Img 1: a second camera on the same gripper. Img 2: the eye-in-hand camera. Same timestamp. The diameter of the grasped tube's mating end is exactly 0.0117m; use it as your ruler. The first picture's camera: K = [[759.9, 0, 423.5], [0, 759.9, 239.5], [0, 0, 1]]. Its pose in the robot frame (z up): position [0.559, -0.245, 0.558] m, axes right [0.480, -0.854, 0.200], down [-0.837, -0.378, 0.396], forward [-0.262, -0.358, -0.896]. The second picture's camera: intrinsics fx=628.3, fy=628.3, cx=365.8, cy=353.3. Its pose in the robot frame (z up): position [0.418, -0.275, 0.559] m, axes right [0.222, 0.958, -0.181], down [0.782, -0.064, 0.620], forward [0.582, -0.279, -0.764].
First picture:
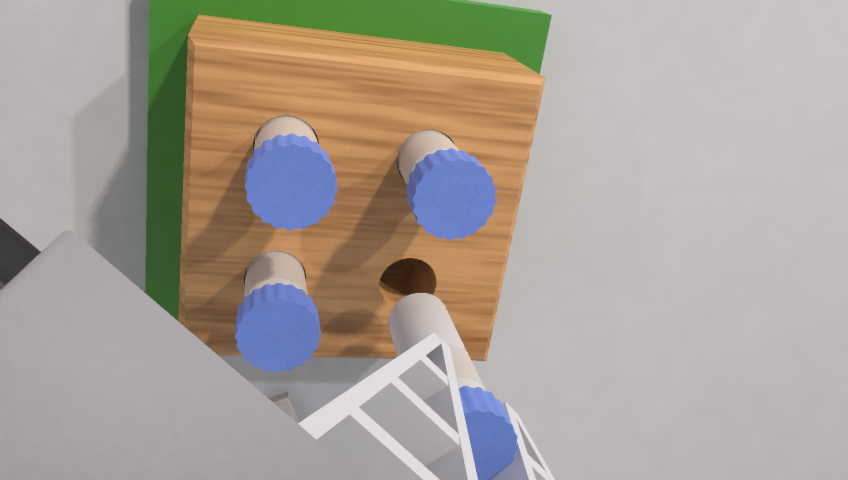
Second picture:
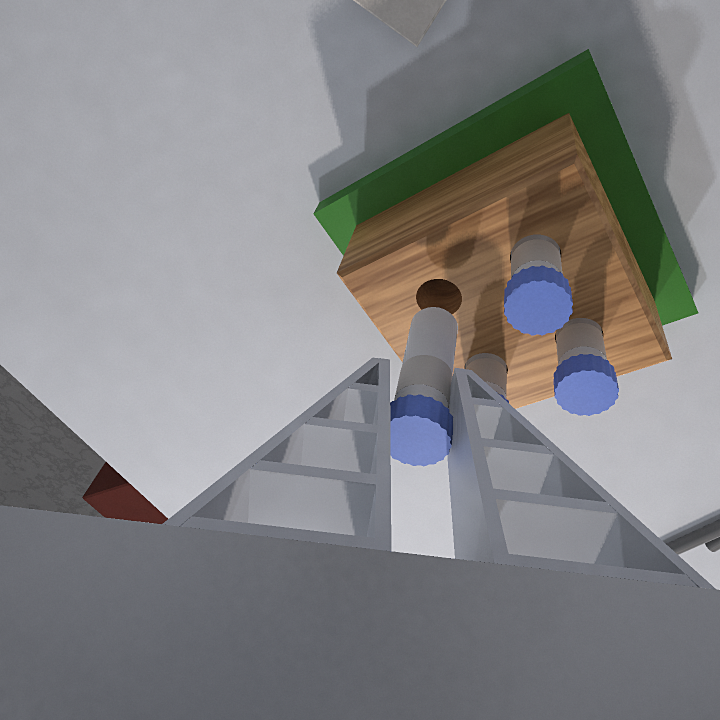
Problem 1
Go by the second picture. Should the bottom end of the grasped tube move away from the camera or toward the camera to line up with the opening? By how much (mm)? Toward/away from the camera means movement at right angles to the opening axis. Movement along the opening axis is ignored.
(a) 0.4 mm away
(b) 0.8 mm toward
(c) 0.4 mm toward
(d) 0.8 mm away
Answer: d
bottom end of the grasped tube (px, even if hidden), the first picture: [417, 317]
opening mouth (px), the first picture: [407, 284]
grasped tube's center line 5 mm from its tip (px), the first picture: [422, 330]
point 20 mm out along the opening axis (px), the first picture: [427, 333]
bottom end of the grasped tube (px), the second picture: [434, 324]
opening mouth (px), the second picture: [438, 298]
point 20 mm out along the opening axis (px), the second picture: [431, 343]
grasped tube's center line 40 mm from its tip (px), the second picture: [415, 440]
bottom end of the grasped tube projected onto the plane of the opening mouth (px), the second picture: [439, 296]
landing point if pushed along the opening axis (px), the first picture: [405, 287]

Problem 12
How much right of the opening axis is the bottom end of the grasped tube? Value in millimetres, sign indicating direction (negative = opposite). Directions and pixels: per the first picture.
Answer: -0.7

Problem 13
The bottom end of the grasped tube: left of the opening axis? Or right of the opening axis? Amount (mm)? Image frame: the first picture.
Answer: left, 0.7 mm
